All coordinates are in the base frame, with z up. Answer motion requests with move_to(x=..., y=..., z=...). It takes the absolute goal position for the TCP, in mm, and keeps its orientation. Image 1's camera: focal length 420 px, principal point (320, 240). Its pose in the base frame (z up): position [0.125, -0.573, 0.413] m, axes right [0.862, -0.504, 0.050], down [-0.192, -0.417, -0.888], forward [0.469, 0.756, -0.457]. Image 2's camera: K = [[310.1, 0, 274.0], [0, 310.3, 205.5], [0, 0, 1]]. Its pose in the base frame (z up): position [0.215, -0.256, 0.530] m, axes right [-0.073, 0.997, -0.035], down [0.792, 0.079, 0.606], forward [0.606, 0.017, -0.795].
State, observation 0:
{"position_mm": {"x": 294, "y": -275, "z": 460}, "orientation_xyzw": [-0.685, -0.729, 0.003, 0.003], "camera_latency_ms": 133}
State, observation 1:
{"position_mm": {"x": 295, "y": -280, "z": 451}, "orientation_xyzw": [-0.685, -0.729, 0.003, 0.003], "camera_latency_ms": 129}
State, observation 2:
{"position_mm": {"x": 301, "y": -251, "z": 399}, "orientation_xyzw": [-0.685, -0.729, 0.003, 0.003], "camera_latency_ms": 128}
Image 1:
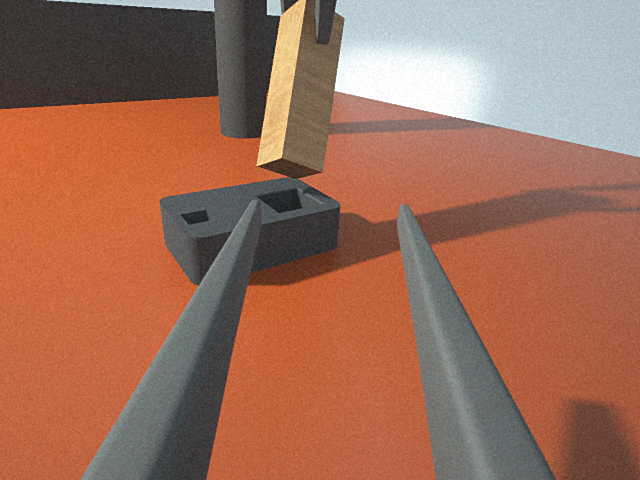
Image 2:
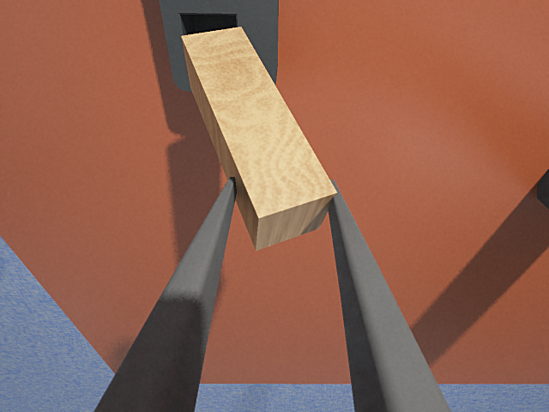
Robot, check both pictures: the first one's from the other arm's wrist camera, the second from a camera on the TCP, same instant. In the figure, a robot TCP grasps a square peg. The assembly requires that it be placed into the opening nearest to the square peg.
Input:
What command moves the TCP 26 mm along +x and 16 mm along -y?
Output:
move_to(x=327, y=-267, z=399)
